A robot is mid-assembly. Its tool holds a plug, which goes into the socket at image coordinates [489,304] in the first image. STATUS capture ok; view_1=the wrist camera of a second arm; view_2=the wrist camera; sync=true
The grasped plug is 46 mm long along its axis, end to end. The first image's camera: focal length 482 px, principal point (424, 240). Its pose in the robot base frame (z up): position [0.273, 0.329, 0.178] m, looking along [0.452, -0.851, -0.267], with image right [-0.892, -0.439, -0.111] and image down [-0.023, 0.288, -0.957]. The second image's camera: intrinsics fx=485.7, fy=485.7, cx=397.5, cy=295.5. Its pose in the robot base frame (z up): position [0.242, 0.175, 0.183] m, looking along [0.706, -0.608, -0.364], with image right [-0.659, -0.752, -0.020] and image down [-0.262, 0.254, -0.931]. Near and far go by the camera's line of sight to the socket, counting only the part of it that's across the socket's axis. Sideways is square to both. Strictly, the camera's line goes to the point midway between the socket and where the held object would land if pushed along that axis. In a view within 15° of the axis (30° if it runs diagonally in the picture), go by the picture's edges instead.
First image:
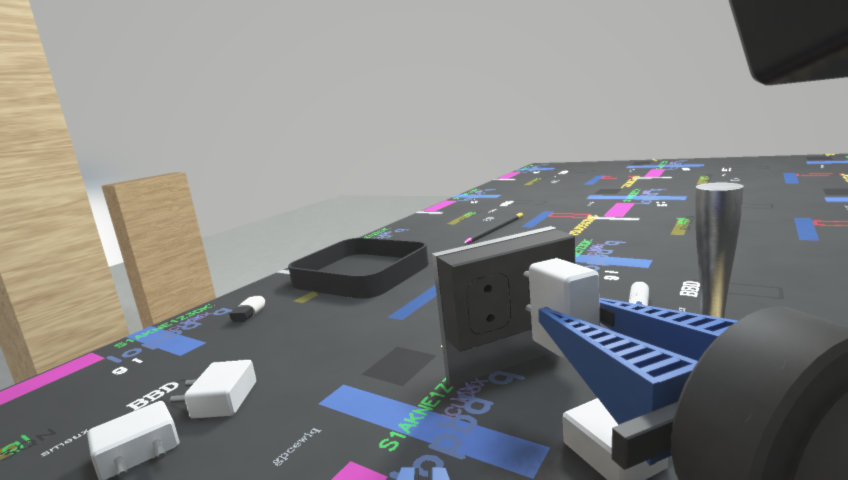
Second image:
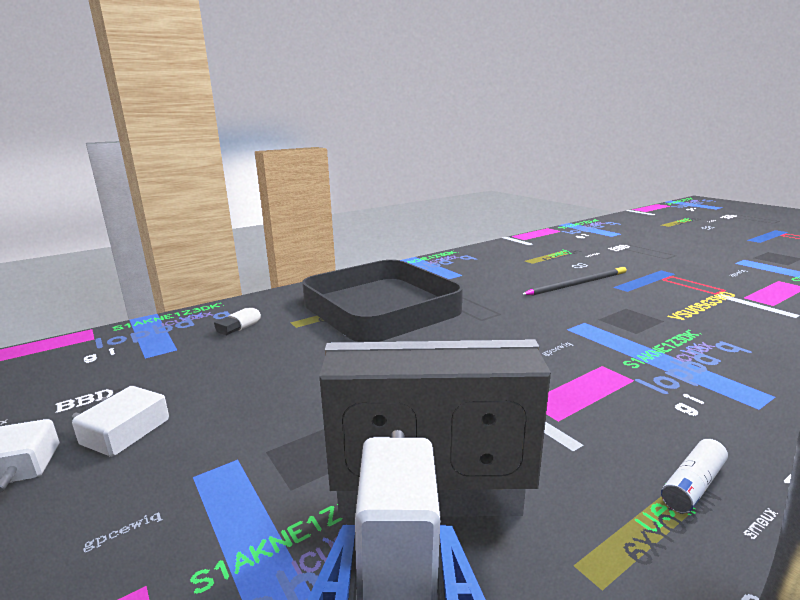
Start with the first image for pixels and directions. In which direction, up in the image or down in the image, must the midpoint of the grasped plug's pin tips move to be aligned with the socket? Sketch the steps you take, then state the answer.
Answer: Tip at (527, 291), socket at (489, 304)
Gap along the axis ≈ 30.3 mm
Pushed straight in, it lands at (498, 275)
Its miss has a component of 28.6 px up in the image
Scale that way ≈ 1.68 px/mm
Offset = 28.6 / 1.68 = 17.0 mm
So: down

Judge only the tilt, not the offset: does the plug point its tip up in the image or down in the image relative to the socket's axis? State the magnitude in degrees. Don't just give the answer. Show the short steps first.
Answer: Tip at (527, 291)
30 mm back along its center line: (562, 307)
If it were straight, that would be at (562, 310)
The difference has a component of 2.4 px up in the image
At about 2.08 px/mm, that's 2.4 / 2.08 = 1.2 mm
Its rear end leans asin(1.2 / 30) = 2° that way, so its tip points down in the image
So: down, 2 deg

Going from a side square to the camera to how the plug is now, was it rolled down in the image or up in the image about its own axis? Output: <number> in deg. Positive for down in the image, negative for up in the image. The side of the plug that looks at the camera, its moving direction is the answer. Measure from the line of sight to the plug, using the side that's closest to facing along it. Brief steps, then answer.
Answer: Across its tip, its midline runs from (525, 270) to (528, 311)
Square to the camera, that would run from (536, 271) to (518, 311)
So it's rolled about 33° down in the image
So: 33

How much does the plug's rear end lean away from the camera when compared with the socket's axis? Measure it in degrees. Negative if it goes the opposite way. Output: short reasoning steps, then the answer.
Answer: If it were straight, the plug would be seen about 39° from end-on
It's seen about 38° from end-on
Its rear end leans 39 - 38 = 1° towards the camera, so its tip points away from the camera
So: -1

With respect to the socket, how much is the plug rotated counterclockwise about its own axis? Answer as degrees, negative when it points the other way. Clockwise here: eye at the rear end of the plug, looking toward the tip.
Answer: -2
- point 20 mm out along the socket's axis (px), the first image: (507, 315)
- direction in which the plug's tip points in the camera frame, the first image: [-0.38, -0.16, 0.91]
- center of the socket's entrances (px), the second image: (380, 441)
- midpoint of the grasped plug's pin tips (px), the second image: (397, 460)
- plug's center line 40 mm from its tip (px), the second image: (397, 564)
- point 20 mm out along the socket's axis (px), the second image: (377, 477)
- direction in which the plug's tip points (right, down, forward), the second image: [0.00, -0.32, 0.95]
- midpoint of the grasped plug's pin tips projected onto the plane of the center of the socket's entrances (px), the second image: (397, 406)
